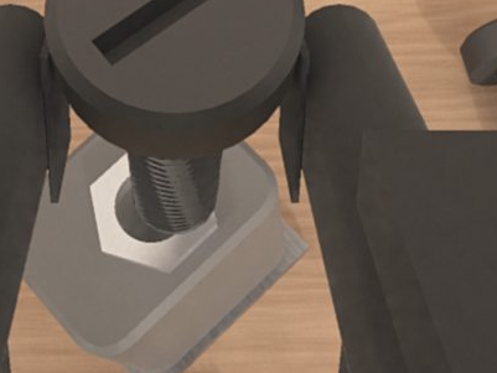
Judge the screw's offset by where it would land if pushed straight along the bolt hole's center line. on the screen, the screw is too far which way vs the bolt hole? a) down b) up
a
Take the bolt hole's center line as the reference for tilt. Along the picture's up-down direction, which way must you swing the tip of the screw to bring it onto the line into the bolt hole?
Upward
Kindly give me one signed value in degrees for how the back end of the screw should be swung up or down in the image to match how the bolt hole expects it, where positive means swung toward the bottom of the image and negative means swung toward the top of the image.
+4°
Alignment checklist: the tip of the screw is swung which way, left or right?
left
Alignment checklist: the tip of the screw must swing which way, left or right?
right
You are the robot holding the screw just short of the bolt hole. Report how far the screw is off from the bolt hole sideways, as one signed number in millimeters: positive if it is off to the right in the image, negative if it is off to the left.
+8.0 mm
